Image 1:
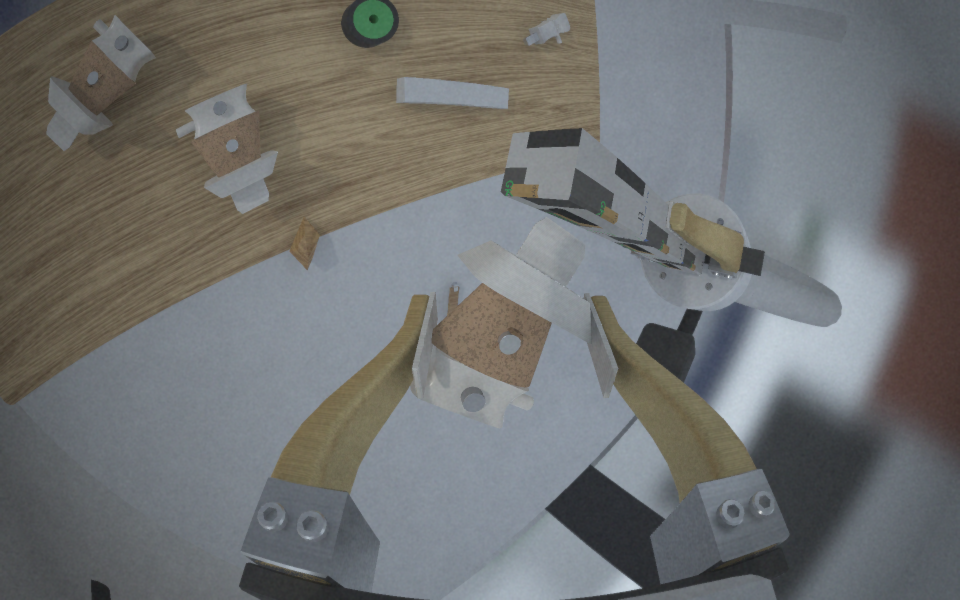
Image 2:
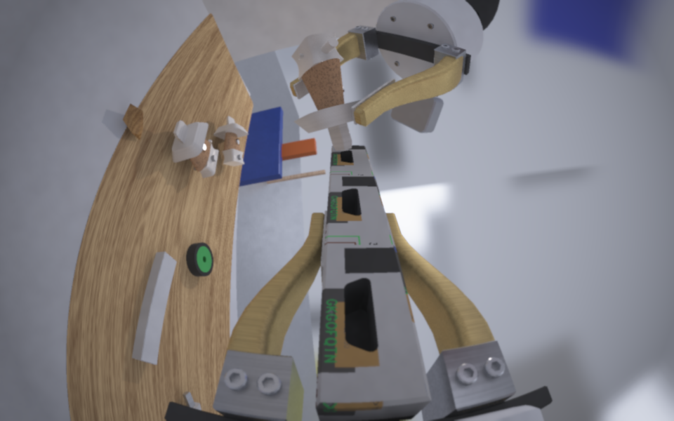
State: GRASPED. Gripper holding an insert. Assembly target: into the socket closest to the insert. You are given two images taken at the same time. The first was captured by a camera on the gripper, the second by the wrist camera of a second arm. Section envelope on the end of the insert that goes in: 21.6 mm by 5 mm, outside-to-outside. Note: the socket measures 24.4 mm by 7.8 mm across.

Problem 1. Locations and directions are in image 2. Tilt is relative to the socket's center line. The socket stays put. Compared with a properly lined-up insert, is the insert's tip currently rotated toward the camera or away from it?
The tip is rotated 12° toward the camera.
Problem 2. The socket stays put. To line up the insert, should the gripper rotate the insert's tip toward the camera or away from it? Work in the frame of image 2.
Rotate the tip 12° away from the camera.
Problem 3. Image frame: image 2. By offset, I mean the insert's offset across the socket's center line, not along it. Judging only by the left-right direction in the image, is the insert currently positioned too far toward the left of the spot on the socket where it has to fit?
Yes
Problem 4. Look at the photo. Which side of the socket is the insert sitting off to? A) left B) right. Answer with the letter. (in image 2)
A
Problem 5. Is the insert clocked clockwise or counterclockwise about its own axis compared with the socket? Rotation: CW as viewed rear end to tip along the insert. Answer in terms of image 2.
Counterclockwise
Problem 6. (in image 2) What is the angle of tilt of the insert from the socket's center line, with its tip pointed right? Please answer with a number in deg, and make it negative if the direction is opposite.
16
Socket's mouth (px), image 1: (573, 217)
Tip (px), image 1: (564, 230)
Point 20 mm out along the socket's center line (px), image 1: (560, 277)
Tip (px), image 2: (342, 149)
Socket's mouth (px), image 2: (346, 156)
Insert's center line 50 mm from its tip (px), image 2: (320, 73)
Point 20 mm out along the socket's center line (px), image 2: (347, 125)
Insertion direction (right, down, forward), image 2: [0.00, 0.85, 0.52]
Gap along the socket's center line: 5 mm
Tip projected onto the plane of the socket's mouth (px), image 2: (342, 156)
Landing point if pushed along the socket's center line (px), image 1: (567, 216)
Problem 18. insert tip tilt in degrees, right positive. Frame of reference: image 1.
20
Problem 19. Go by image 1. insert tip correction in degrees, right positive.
-20
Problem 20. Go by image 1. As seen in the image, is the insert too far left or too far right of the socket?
Too far left
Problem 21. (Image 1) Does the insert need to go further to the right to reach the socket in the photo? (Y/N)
Y
